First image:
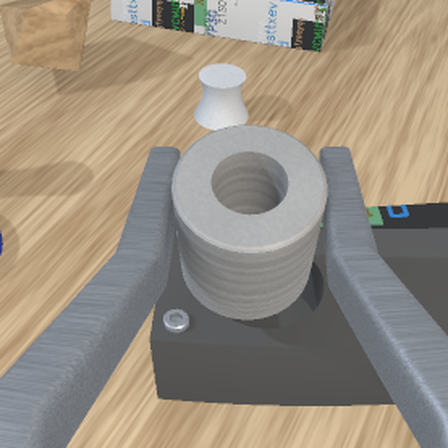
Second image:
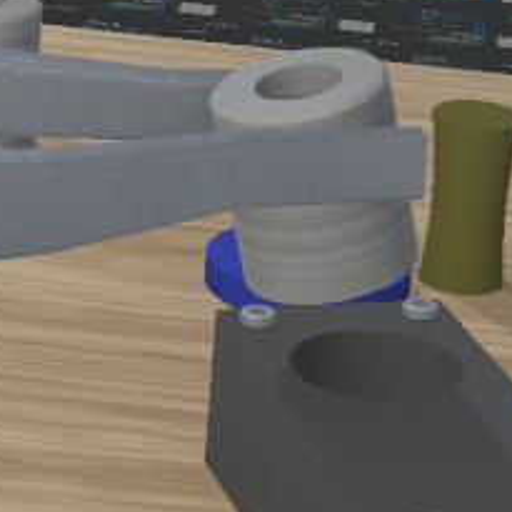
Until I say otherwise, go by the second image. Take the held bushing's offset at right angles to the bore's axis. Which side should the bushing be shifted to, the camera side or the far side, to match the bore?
The camera side, 2.1 mm.
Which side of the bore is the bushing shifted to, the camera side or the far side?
The far side, 2.1 mm.
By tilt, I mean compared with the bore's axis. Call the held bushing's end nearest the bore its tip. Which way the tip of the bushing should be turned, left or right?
It should be turned to the left.
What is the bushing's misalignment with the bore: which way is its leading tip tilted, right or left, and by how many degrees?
Right, 14 degrees
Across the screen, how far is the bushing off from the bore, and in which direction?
8.8 mm to the left
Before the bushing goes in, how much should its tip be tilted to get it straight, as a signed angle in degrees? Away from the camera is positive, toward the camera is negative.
-5°
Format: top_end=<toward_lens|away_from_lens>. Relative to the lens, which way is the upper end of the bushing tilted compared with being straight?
top_end=toward_lens
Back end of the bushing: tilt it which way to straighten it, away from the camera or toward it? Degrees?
Away from the camera, 5°
